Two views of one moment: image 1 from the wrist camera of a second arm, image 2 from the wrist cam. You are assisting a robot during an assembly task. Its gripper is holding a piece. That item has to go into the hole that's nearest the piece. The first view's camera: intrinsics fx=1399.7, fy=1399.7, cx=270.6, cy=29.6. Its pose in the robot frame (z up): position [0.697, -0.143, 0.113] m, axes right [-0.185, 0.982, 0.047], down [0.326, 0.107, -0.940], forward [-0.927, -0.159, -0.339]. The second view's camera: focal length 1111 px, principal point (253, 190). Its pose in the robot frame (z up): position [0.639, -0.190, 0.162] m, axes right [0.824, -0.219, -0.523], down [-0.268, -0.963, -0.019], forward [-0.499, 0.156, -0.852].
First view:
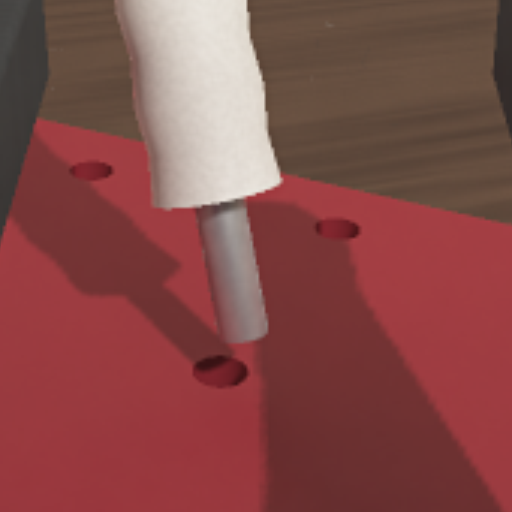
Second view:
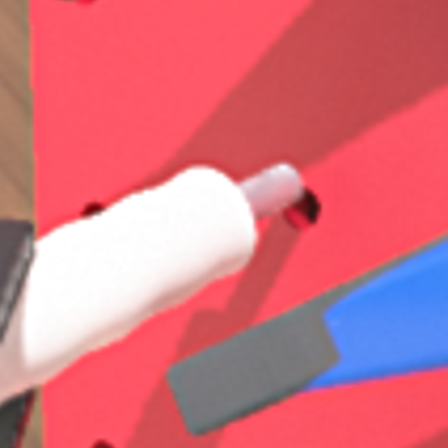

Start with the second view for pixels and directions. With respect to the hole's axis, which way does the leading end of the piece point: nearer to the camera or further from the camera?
Nearer

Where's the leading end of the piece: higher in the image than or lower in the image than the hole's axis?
Higher

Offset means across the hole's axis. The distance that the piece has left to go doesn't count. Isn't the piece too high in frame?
Yes

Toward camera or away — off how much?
1.2 mm toward the camera.

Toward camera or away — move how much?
1.2 mm away from the camera.

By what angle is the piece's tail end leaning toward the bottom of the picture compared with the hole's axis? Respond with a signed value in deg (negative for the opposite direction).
20

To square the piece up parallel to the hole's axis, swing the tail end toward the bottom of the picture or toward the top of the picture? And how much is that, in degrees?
20 degrees up
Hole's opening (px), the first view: (220, 371)
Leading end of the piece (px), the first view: (244, 336)
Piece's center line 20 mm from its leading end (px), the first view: (210, 156)
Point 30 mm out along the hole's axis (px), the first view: (230, 126)
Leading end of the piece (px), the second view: (287, 183)
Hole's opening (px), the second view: (301, 208)
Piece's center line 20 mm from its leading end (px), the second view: (190, 232)
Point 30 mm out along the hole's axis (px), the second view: (180, 207)
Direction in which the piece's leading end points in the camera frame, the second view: [0.63, -0.31, 0.71]
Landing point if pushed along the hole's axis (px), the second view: (309, 184)
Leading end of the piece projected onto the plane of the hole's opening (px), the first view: (241, 386)
